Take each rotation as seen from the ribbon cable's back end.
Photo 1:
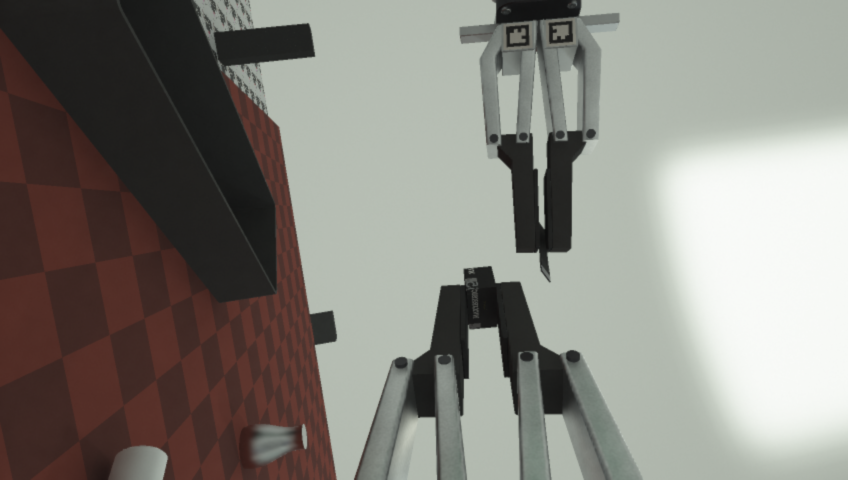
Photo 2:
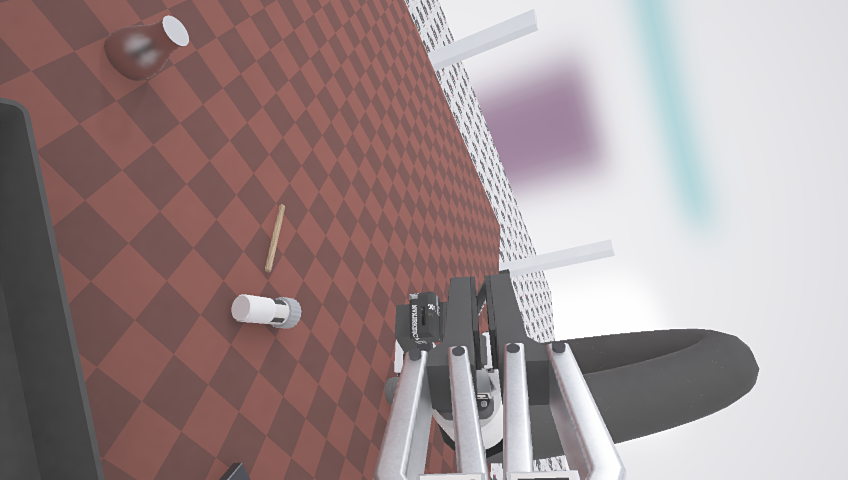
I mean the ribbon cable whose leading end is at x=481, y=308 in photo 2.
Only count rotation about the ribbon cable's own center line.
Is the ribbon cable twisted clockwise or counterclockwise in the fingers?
Clockwise
